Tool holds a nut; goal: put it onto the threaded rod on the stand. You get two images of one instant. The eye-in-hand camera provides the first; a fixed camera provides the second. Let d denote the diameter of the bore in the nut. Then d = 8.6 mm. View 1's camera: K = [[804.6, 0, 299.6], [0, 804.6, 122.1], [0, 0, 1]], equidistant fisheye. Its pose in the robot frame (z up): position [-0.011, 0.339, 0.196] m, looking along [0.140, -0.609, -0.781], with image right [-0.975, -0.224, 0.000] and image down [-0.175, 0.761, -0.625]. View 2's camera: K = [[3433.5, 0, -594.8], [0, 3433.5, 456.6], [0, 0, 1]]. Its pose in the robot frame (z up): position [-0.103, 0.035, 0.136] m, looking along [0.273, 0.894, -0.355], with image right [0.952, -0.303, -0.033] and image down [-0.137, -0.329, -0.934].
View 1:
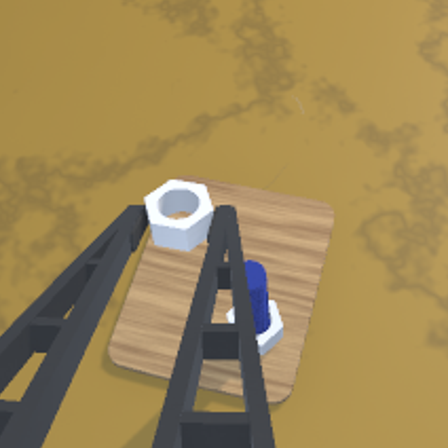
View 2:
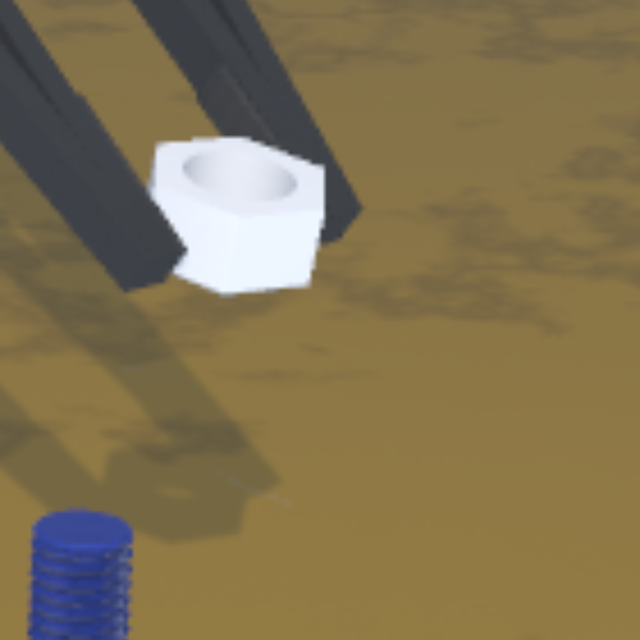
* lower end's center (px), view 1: (181, 226)
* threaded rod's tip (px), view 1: (249, 274)
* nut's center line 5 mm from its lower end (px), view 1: (179, 209)
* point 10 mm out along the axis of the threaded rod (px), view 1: (246, 252)
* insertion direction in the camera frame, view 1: [0.00, 0.62, 0.78]
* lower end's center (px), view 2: (223, 254)
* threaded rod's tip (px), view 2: (82, 527)
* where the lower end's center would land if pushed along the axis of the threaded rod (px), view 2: (210, 493)
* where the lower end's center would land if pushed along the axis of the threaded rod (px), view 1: (192, 272)
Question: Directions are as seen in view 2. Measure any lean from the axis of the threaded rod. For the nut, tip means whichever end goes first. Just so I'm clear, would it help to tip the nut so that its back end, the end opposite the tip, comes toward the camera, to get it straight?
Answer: No
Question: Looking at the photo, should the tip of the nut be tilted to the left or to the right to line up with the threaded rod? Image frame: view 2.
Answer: To the right.
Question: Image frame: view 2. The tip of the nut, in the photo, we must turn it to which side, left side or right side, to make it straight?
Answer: right
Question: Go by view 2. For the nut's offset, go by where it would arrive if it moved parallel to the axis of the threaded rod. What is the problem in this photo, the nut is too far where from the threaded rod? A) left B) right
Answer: B
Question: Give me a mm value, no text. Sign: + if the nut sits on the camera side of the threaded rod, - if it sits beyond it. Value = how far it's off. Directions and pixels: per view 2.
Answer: -8.6
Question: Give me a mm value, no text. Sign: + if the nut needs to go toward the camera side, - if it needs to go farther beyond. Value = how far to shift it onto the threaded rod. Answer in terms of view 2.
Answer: 8.6
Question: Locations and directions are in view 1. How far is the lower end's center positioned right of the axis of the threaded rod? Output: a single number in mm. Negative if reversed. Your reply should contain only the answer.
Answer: -12.6
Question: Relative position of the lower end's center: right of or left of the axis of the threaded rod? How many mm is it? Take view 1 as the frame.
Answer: 12.6 mm left
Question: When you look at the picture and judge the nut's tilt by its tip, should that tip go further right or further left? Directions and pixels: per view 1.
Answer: The tip should go further right.
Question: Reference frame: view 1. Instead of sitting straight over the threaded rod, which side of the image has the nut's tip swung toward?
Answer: Left
